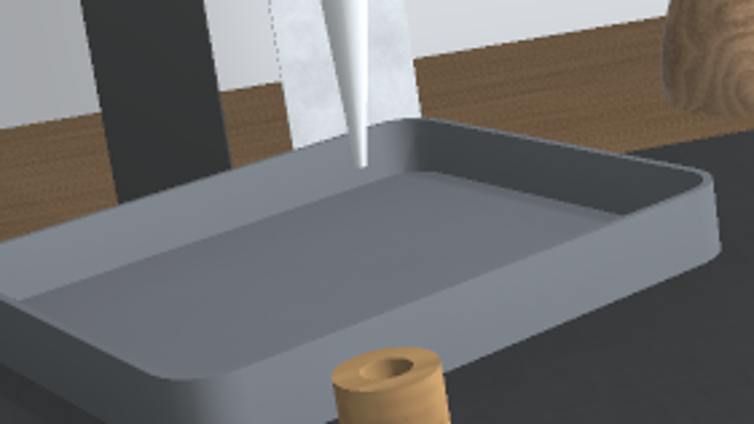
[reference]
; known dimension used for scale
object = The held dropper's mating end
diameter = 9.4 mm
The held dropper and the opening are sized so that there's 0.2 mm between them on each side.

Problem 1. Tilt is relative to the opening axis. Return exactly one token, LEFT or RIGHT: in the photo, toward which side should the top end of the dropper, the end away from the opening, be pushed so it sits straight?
LEFT
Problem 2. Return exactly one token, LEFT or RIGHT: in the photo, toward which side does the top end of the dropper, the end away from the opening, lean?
RIGHT
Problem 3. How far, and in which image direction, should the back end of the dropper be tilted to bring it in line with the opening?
3° to the left
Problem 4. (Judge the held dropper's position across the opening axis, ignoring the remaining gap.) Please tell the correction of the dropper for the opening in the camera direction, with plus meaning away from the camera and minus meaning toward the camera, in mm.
+3.0 mm
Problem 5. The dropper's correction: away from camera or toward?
Away from the camera.
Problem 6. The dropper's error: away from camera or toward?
Toward the camera.
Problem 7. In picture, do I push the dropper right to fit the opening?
No
